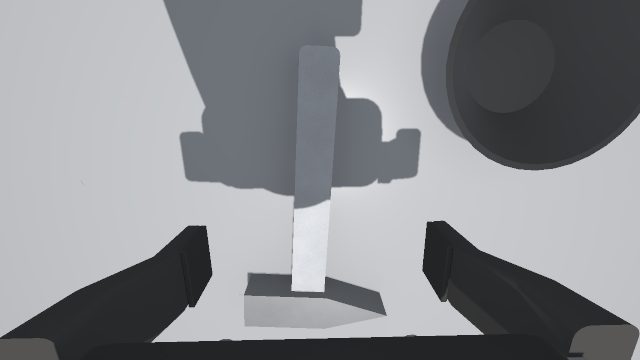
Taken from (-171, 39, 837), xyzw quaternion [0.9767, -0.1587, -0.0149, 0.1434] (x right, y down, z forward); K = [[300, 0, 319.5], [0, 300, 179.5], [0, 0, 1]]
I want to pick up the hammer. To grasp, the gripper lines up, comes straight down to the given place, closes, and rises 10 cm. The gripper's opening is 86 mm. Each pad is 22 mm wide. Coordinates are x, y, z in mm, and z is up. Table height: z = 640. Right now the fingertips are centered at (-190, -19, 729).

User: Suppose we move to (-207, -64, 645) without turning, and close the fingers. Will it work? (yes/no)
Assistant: yes

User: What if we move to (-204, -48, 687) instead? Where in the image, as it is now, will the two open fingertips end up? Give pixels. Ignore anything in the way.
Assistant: (233, 263) and (385, 260)

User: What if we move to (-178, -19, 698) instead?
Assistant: (251, 212) and (424, 208)

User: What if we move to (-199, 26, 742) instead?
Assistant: (113, 160) and (381, 156)

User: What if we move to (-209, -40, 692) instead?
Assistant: (216, 258) and (375, 255)
